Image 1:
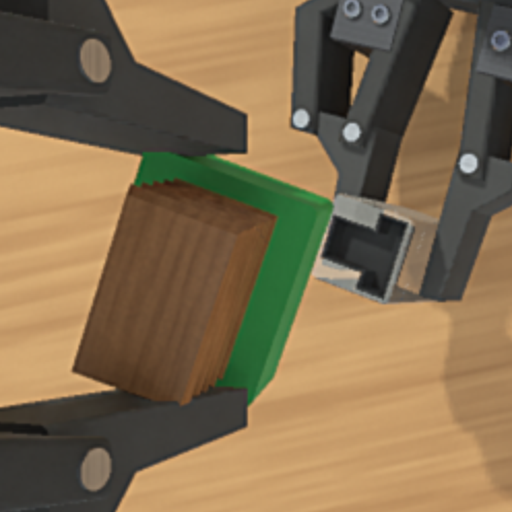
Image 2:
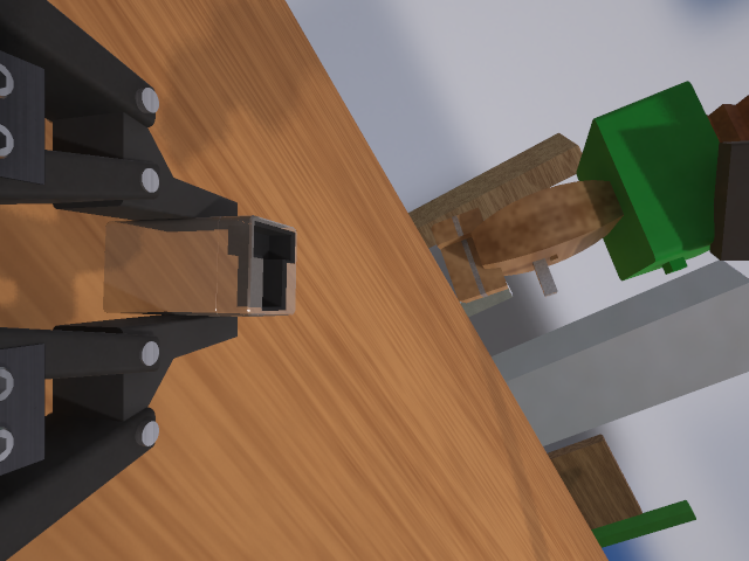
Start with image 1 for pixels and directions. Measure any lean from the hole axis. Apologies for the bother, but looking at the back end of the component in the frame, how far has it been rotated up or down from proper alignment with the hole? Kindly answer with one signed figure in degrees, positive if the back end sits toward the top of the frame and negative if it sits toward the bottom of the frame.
-8°
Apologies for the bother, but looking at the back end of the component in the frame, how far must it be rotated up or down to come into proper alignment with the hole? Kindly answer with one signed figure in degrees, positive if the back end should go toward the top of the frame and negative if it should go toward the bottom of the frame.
+8°
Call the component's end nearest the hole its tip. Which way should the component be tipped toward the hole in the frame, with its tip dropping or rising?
dropping
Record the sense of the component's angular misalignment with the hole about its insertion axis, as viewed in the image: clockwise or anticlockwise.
clockwise
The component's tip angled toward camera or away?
away
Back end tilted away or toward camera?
toward
